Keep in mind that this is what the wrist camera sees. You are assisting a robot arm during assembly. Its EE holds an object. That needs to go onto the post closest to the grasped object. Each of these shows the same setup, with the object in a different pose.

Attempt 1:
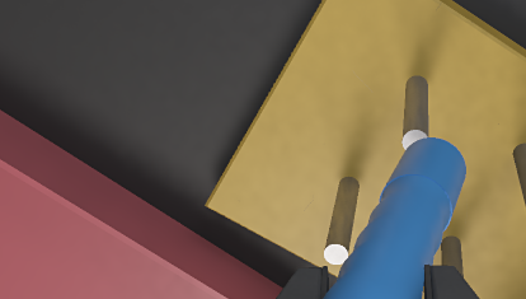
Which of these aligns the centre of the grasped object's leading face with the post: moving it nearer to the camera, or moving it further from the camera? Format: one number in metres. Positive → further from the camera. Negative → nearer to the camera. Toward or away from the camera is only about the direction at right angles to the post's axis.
-0.0014
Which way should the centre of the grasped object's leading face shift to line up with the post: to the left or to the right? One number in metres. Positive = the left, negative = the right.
0.0043
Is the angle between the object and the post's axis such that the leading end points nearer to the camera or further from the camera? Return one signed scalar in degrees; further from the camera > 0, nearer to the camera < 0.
2.5
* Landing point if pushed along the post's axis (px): (432, 147)

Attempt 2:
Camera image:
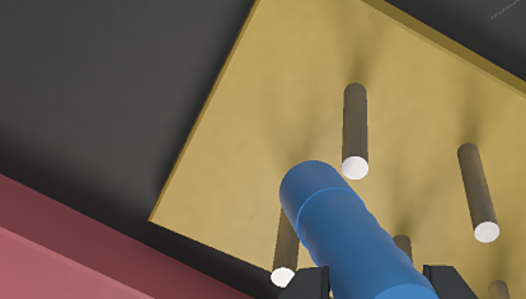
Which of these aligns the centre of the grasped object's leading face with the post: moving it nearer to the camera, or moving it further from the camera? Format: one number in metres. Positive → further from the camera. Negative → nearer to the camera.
-0.0027
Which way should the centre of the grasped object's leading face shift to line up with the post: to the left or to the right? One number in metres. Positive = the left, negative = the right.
-0.0102
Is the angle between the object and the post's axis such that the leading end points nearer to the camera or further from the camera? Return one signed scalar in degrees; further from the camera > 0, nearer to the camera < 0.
15.7
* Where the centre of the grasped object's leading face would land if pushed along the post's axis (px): (313, 175)

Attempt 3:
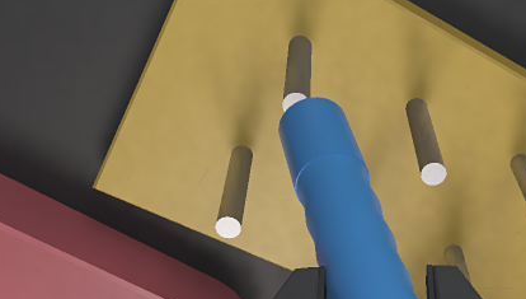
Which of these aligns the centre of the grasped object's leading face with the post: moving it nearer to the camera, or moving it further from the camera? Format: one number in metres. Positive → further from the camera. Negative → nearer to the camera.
0.0007
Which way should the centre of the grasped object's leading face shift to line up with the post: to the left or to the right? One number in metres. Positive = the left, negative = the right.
0.0040
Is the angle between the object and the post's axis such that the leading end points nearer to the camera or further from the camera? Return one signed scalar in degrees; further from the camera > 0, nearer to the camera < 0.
-6.9
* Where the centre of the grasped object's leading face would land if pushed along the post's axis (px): (313, 104)

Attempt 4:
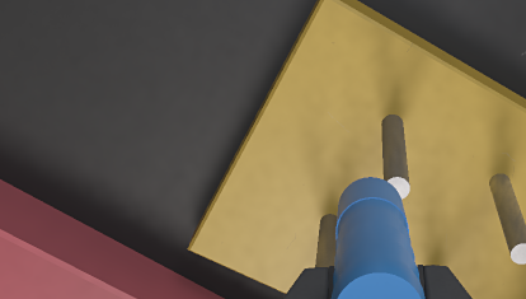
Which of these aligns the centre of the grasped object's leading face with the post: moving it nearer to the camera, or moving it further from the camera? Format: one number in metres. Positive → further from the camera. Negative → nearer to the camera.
0.0003
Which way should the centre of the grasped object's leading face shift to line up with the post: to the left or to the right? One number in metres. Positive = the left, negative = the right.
-0.0068
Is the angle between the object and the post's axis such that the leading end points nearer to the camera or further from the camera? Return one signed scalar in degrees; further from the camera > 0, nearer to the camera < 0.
15.3
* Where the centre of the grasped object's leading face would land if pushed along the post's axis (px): (370, 188)
